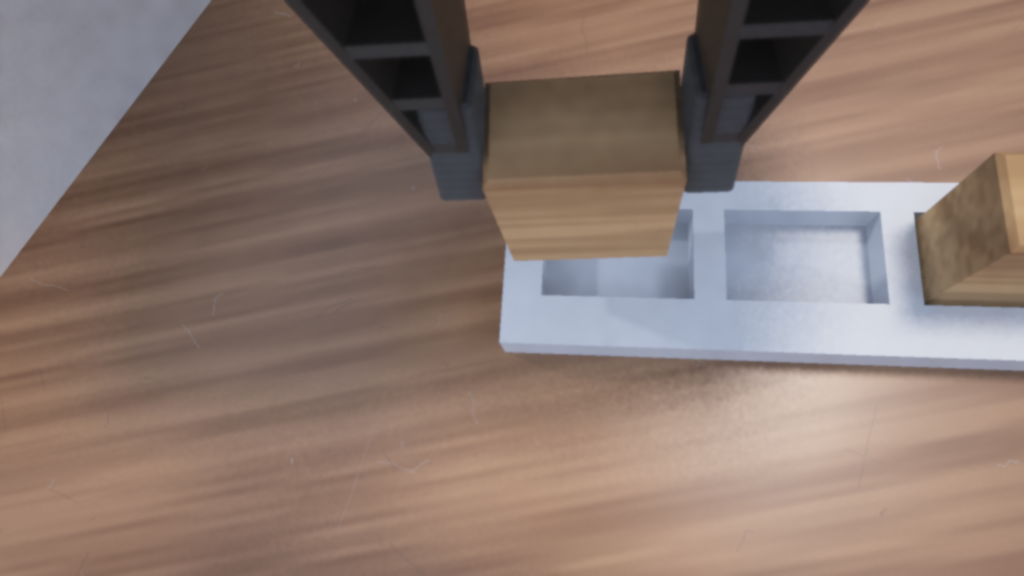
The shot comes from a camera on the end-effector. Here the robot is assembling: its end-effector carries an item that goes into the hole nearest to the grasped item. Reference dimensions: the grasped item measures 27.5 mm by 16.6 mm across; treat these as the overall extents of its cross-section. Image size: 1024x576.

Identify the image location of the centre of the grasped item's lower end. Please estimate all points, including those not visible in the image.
(588, 217)

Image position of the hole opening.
(617, 251)

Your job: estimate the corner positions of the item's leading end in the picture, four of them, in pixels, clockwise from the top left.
(520, 183), (657, 177), (660, 253), (519, 257)

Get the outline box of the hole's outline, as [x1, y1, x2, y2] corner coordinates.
[541, 207, 694, 299]

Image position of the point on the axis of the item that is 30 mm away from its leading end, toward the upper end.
(582, 139)

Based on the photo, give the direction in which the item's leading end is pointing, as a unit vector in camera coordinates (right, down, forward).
[0.12, 0.27, 0.96]

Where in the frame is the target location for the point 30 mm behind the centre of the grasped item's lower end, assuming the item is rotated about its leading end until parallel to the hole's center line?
(586, 135)

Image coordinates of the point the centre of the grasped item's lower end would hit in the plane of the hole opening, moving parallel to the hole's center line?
(589, 239)

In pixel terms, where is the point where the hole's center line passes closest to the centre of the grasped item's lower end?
(619, 230)

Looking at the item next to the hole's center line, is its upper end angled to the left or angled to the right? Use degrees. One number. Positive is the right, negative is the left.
-1

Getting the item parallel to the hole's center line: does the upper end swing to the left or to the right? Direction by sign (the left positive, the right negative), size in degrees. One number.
-1

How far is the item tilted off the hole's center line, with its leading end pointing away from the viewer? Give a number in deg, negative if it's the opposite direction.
1

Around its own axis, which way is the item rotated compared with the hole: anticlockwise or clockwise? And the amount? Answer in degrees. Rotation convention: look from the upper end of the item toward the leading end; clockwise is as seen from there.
Anticlockwise, 3 degrees

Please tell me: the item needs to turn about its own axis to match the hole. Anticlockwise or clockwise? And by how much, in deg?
Clockwise, 3 degrees

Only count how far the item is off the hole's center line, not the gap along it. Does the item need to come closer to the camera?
Yes.

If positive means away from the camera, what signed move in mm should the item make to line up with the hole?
-2.5 mm

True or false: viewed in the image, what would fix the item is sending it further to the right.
True
